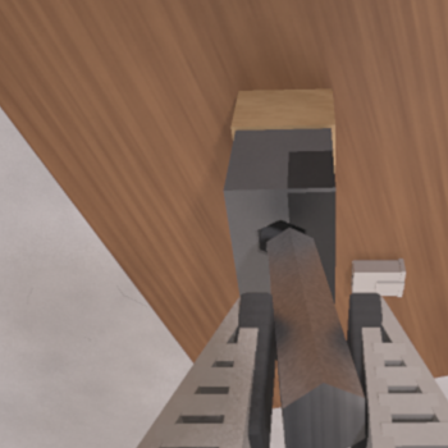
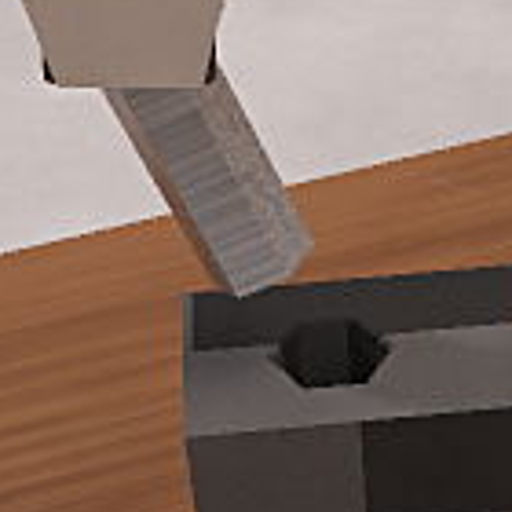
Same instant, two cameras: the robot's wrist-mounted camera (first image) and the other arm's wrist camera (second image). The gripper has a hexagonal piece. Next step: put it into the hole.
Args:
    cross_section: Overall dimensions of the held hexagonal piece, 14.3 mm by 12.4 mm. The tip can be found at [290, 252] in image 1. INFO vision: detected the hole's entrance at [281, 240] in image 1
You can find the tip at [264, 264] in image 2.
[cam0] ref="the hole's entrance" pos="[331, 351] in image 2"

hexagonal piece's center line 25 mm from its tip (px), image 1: [299, 298]
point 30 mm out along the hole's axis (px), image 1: [277, 325]
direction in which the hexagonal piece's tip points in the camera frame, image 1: [-0.15, -0.25, 0.96]
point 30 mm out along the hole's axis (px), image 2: [316, 156]
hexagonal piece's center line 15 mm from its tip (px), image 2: [210, 168]
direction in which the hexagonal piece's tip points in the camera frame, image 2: [0.39, 0.76, 0.51]
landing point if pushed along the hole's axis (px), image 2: [271, 341]
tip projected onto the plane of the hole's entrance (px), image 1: [291, 221]
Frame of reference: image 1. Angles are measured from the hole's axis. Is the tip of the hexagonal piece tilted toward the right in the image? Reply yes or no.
no
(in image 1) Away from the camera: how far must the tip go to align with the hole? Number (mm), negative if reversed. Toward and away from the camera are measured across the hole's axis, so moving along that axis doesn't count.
7.9
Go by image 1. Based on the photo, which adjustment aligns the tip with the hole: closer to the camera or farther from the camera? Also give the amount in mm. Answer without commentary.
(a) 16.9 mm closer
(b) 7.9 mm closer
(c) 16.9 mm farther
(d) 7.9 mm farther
d
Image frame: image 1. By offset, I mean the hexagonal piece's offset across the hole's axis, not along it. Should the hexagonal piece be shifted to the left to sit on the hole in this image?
Yes
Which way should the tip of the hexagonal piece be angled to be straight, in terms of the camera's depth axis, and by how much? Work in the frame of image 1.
Toward the camera, 22°
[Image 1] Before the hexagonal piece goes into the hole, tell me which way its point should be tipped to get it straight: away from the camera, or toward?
Toward
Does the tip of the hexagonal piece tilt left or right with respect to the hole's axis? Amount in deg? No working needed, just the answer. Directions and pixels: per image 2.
21 degrees right
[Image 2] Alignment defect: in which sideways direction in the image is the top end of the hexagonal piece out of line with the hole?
Left
